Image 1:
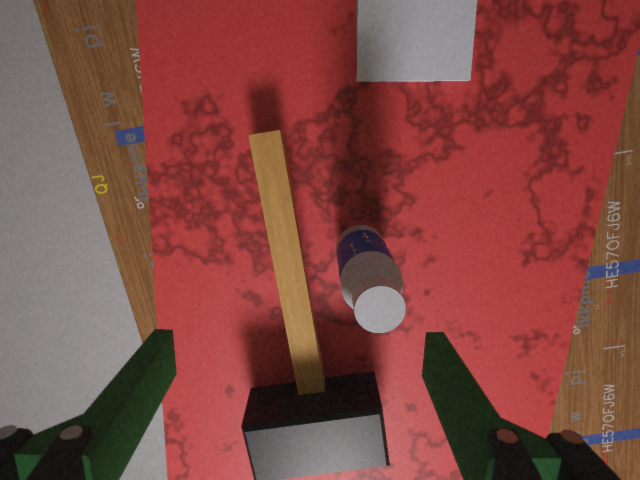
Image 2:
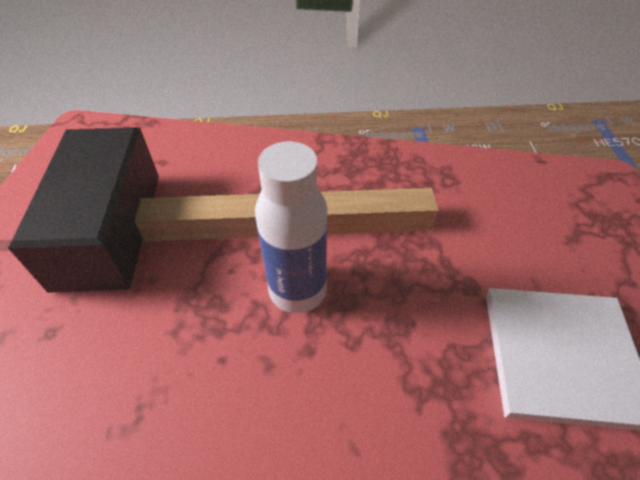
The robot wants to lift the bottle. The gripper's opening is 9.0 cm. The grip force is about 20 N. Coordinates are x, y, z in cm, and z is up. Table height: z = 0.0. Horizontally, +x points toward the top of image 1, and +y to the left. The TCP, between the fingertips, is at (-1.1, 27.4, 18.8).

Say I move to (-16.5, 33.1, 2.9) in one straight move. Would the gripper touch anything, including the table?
Yes.

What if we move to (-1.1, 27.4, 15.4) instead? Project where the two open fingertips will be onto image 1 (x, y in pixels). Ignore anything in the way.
(199, 311) and (405, 313)
